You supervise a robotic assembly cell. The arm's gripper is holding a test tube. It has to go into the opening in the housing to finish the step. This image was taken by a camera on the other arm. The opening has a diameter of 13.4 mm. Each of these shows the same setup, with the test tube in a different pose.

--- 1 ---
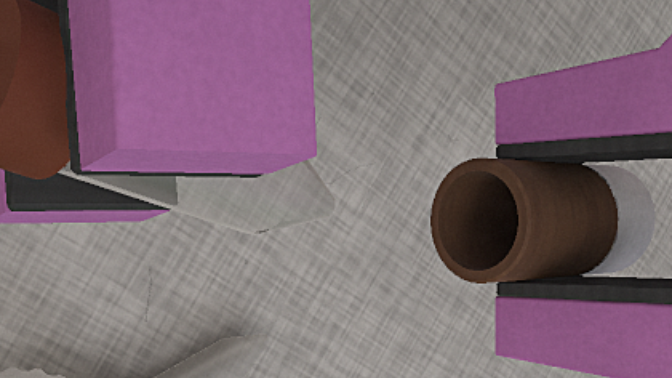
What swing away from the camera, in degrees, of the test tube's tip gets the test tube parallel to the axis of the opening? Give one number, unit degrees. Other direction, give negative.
-5
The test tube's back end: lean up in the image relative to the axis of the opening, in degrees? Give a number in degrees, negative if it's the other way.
+14
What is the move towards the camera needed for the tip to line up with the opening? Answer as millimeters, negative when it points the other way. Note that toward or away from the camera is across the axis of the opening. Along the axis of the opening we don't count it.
+4.0
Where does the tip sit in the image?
(325, 206)

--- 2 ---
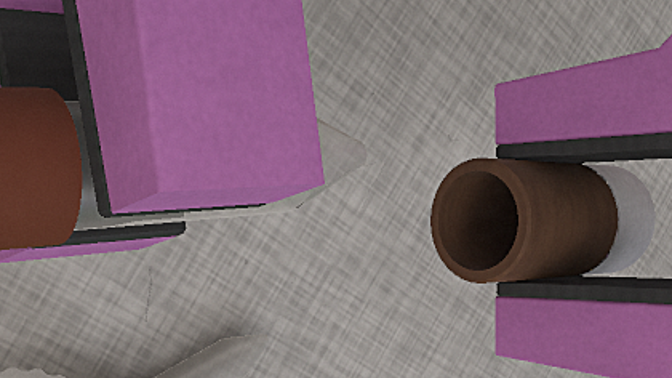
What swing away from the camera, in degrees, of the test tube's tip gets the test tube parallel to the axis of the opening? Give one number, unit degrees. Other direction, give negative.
+4
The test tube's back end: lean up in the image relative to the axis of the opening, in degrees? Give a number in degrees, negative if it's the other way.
-4
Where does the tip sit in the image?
(358, 154)

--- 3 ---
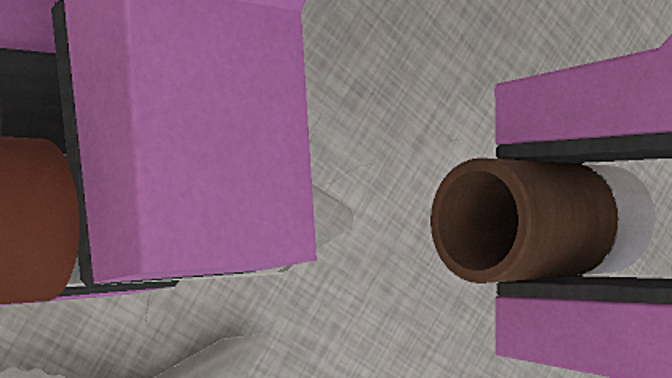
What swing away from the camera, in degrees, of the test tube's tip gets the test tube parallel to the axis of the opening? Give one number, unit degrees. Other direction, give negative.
0
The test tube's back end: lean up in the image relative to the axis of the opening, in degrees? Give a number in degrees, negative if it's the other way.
0
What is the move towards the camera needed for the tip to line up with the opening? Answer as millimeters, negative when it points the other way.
+0.1
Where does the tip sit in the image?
(344, 218)

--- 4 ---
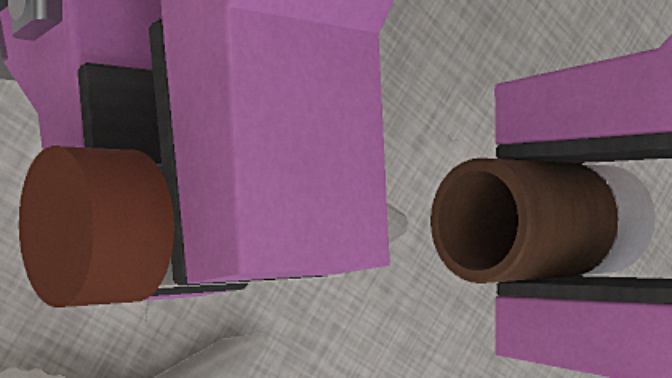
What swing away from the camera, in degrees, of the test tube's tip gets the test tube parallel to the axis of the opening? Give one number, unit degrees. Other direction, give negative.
0
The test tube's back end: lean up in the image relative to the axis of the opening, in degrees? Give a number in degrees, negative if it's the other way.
0
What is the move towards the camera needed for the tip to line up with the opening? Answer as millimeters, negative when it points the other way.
0.0
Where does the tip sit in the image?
(398, 223)

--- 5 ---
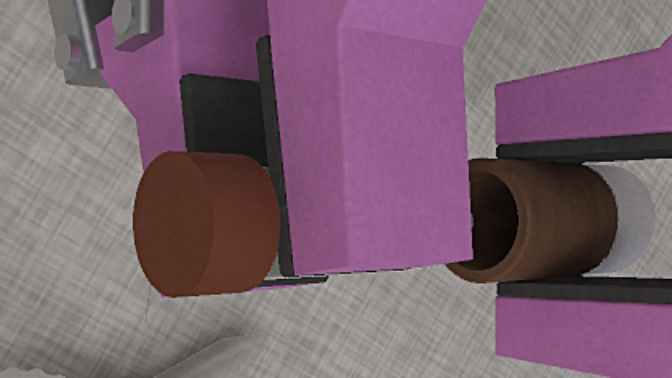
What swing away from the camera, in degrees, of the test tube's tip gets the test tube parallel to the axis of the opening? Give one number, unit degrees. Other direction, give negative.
0
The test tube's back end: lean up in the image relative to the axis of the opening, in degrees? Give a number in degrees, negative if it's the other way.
0
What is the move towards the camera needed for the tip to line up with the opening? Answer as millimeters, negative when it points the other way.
0.0
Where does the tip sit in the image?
(464, 221)

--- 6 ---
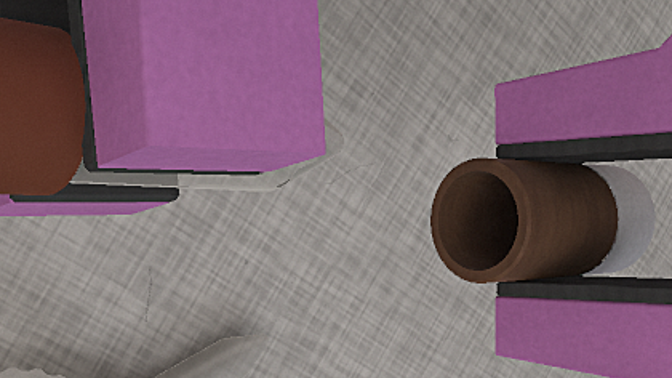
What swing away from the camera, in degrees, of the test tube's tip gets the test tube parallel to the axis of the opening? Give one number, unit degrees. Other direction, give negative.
-5
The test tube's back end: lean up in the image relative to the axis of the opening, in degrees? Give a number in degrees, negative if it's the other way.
+1
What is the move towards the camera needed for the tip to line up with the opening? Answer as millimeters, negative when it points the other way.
+1.8
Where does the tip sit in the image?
(334, 142)
